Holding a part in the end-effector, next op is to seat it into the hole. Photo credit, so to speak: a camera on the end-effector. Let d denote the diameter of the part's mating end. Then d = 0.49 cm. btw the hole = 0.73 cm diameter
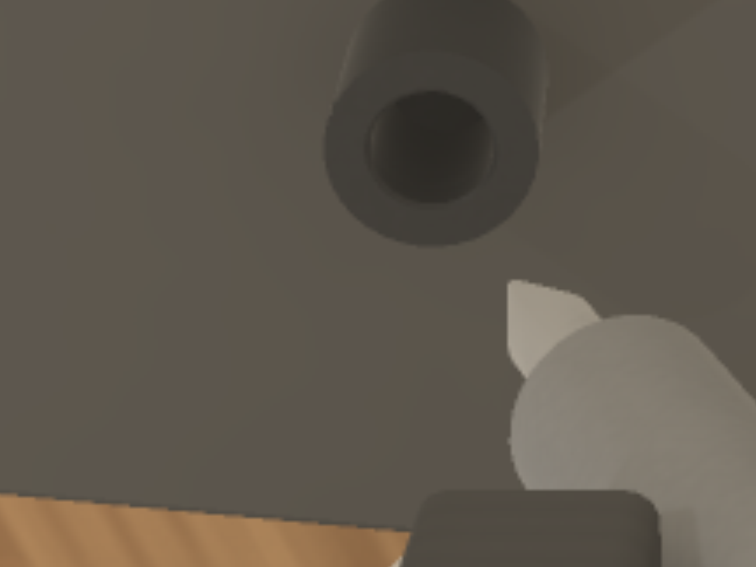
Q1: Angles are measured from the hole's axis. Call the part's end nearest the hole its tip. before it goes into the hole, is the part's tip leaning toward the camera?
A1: no
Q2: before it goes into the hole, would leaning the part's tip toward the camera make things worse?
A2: no
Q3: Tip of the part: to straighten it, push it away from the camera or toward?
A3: Toward
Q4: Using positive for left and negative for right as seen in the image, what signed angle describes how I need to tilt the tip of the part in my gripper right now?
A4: -18°
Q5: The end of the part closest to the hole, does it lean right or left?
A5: It leans left.
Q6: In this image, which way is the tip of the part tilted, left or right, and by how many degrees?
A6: Left, 18 degrees
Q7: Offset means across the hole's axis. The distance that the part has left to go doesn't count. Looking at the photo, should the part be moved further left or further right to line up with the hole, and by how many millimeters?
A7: Further left, 5.8 mm
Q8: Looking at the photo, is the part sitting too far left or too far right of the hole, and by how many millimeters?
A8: Too far right, 5.8 mm
